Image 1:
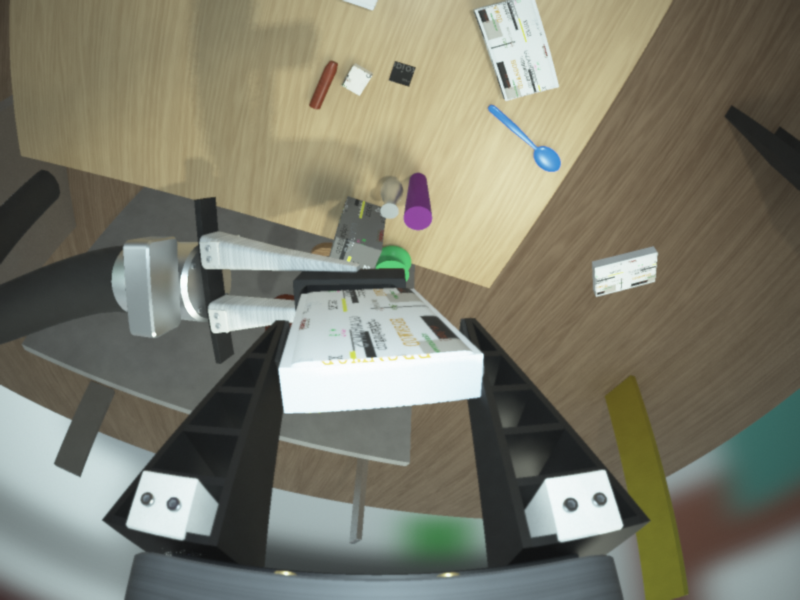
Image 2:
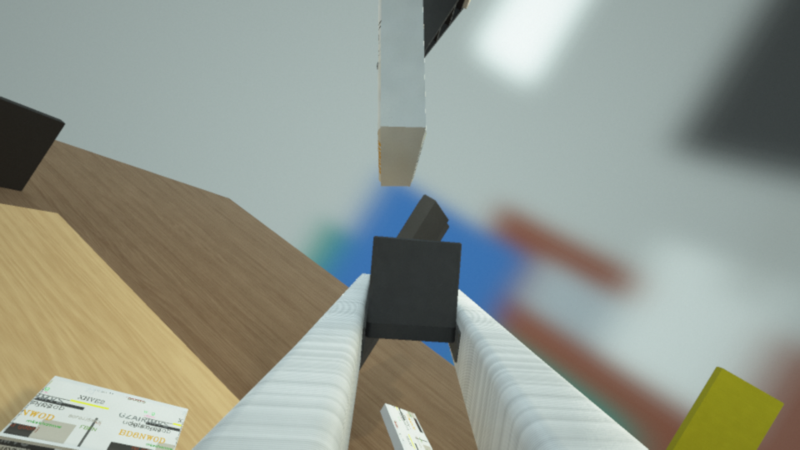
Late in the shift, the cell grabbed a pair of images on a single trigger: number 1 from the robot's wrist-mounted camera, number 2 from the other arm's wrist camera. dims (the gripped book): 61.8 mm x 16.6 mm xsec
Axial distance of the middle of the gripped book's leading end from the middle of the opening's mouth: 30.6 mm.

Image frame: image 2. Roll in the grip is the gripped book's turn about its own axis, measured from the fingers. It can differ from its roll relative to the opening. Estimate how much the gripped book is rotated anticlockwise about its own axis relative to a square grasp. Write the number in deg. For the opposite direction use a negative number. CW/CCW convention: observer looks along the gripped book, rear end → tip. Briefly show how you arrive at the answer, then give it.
Across its tip, its midline runs from (380, 163) to (416, 163)
Square in the fingers, that would run from (380, 163) to (416, 163)
So it's rolled about 0°
So: 0

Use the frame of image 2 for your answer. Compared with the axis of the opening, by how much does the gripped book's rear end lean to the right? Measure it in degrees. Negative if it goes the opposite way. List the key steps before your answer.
Tip at (398, 163)
50 mm back along its center line: (397, 56)
If it were straight, that would be at (408, 45)
The difference has a component of 10.2 px to the left
At about 2.32 px/mm, that's 10.2 / 2.32 = 4.4 mm
Its rear end leans asin(4.4 / 50) = 5° that way, so its tip points to the right
So: -5

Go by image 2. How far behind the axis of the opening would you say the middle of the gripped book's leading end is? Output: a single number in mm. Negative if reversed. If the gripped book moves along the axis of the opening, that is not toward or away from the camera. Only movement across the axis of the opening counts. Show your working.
Image 2: tip at (398, 163), opening at (408, 238)
Image 1: tip at (359, 304), opening at (349, 298)
Let g be the gap along the axis, d the offset away from image 2's camera, and s the offset to the right in image 2
s ≈ -6.5 mm
In image 2 it looks 30.6 mm out along the axis: 1.0 g = 30.6
In image 1 it looks 6.5 mm across the axis (right is positive): 0.95 d + 0.33 s = 6.5
Solving: g = 30.6 mm, d = 9.1 mm
So: +9.1

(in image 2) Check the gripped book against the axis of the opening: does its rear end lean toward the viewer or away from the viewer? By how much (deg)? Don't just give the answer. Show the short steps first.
Tip at (398, 163)
50 mm back along its center line: (397, 56)
If it were straight, that would be at (408, 45)
The difference has a component of 10.4 px away from the viewer
At about 1.31 px/mm, that's 10.4 / 1.31 = 7.9 mm
Its rear end leans asin(7.9 / 50) = 9° that way, so its tip points toward the viewer
So: Away, 9°
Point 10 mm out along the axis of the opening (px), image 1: (347, 303)
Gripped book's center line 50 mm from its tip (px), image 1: (368, 332)
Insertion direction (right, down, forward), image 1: [-0.01, -0.30, 0.95]
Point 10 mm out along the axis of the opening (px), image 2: (411, 212)
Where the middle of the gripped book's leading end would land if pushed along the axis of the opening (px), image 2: (392, 237)
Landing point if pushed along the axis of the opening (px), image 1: (363, 288)
